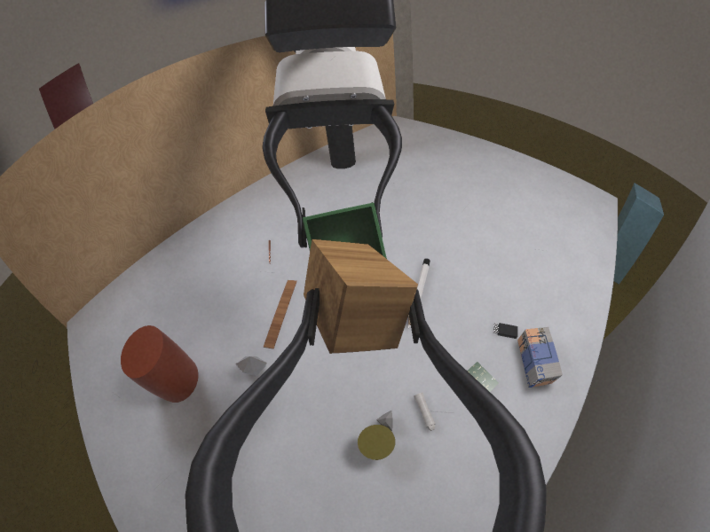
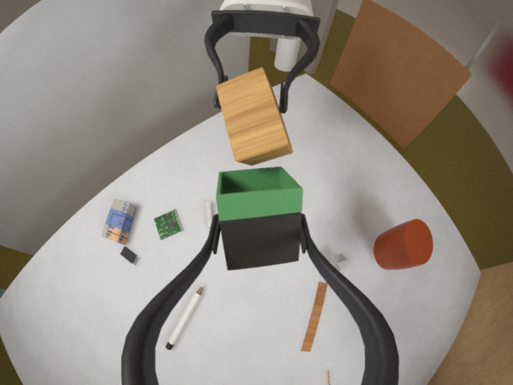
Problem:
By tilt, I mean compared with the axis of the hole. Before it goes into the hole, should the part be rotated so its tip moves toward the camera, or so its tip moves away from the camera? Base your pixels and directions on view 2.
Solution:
It should be rotated so its tip moves away from the camera.
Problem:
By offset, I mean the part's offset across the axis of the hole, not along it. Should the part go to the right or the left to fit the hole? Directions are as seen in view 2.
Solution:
It should go to the left.
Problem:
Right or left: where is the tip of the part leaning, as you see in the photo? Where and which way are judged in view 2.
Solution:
right
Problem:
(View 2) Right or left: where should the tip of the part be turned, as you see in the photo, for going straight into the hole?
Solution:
left
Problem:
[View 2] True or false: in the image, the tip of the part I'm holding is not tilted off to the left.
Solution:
True
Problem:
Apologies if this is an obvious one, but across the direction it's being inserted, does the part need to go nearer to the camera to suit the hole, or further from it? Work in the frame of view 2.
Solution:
nearer
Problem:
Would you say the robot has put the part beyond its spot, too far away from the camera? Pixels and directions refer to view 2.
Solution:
Yes
